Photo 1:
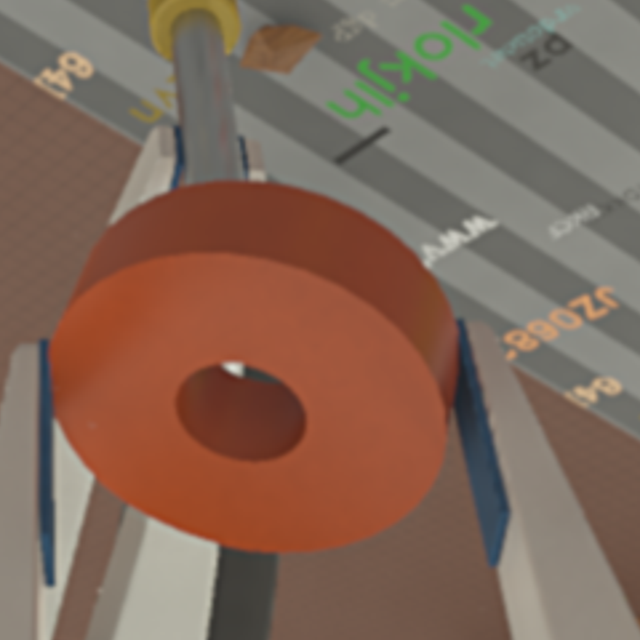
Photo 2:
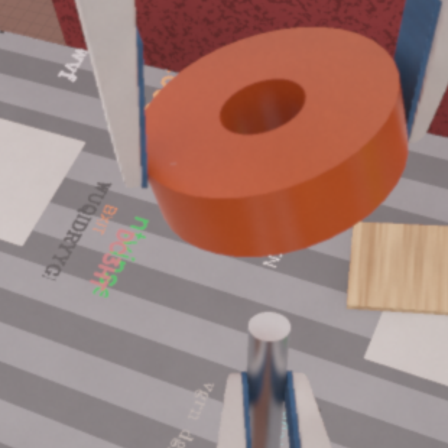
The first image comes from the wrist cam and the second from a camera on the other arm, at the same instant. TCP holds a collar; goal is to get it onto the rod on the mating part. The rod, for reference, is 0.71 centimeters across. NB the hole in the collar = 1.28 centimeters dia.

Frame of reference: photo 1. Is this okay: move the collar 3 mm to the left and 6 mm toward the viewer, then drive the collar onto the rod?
Not yet. That move goes the wrong way. Tilt the collar's back end 16.4° to the right, pivoting on its leading end. Move the collar 3 mm to the left and 6 mm away from the viewer. Then push it straight on.
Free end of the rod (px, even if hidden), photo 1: [219, 222]
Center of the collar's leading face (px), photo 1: [263, 335]
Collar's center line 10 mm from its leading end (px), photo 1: [243, 403]
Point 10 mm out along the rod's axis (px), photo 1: [226, 277]
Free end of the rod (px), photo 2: [269, 326]
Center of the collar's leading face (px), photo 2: [279, 167]
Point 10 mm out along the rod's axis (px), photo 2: [272, 281]
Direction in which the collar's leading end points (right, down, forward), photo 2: [0.30, 0.62, 0.72]
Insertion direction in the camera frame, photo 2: [0.03, 0.71, 0.71]
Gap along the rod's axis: 27 mm
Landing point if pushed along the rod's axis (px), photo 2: [271, 300]
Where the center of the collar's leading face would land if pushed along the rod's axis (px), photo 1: [240, 177]

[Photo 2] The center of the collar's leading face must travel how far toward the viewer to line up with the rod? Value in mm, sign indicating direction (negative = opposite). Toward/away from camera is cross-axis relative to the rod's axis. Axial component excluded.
7

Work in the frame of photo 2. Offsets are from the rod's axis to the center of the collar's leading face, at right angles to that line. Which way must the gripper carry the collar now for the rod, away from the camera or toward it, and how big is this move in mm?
Toward the camera, 7 mm.

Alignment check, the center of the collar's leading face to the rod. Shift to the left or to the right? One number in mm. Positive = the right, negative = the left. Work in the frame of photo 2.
0
